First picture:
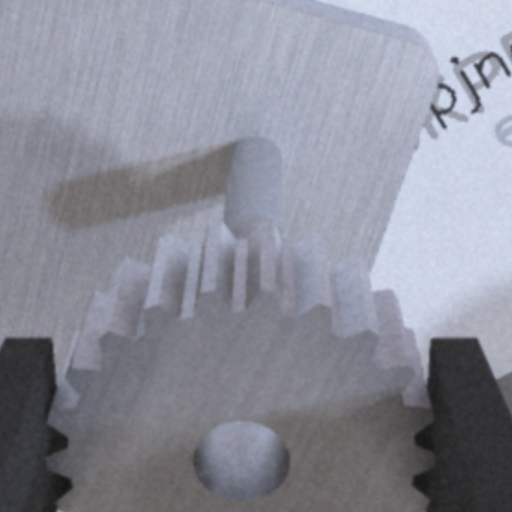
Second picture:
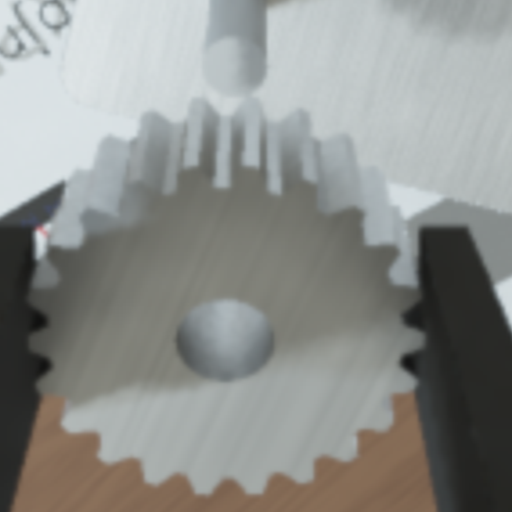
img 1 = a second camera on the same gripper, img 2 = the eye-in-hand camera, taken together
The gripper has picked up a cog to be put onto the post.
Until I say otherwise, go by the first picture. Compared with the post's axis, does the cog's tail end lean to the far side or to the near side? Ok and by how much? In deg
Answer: 0°

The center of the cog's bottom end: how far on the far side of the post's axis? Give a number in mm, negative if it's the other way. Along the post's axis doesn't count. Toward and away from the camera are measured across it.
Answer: -4.4

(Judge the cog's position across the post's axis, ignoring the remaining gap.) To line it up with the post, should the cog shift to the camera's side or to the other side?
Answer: the other side

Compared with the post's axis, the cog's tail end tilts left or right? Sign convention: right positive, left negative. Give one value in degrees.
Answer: 0

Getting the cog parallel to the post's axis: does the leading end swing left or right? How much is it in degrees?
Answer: 0°

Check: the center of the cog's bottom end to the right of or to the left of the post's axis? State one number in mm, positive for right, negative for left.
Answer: -0.3
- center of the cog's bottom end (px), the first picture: (245, 377)
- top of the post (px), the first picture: (252, 243)
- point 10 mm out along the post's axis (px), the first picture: (251, 274)
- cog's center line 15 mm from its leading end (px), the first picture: (241, 460)
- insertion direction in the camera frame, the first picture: [0.00, -0.39, 0.92]
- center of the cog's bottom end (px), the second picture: (228, 256)
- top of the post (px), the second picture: (234, 67)
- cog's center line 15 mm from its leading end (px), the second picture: (225, 340)
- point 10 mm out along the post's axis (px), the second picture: (233, 96)
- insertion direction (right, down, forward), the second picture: [0.00, -0.39, 0.92]
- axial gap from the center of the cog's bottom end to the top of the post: 43.0 mm
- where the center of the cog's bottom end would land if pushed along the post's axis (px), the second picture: (236, 95)
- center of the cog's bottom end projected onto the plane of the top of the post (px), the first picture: (251, 216)
